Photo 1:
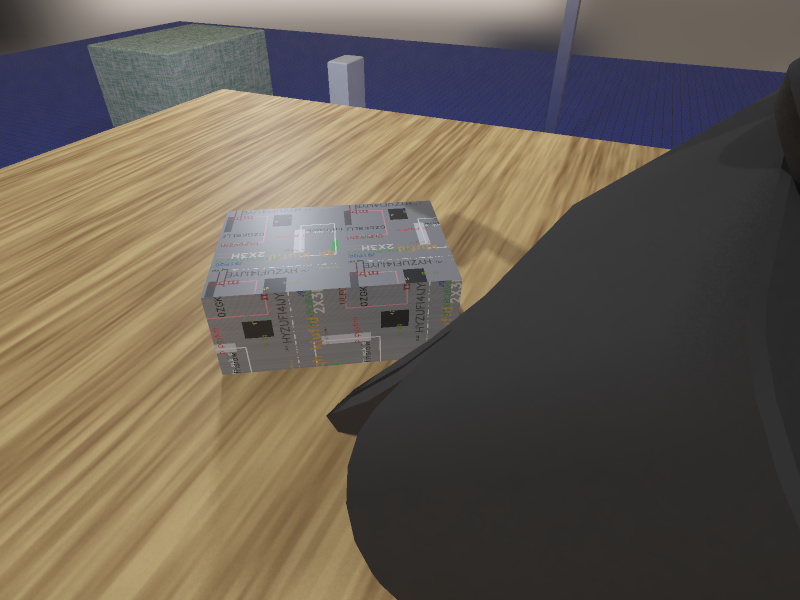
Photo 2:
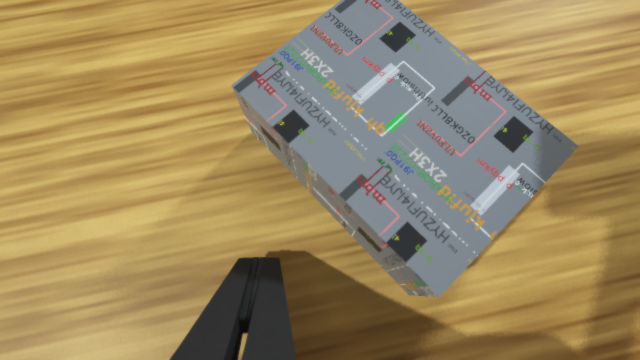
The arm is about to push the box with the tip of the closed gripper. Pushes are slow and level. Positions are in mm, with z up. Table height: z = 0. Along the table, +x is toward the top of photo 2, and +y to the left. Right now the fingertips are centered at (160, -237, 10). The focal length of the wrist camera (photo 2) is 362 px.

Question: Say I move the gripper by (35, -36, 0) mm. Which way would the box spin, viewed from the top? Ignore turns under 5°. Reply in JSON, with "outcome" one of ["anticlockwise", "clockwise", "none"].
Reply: {"outcome": "none"}

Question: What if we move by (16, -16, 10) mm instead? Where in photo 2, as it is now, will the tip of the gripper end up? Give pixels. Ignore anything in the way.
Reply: (300, 216)
